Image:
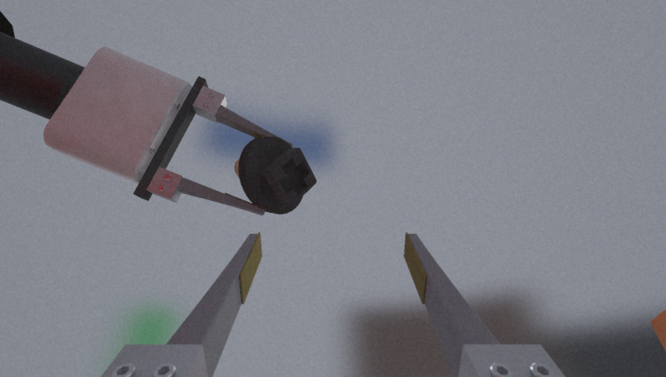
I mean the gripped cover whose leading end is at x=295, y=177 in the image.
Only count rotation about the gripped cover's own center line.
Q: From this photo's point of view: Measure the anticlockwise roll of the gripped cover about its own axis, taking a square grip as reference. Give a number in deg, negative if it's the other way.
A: -27
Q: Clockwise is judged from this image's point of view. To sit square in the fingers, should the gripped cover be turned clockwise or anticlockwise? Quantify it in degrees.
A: anticlockwise, 27°
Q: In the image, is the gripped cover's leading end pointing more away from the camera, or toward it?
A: toward
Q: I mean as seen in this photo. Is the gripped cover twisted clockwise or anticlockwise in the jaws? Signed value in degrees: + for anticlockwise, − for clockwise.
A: -27
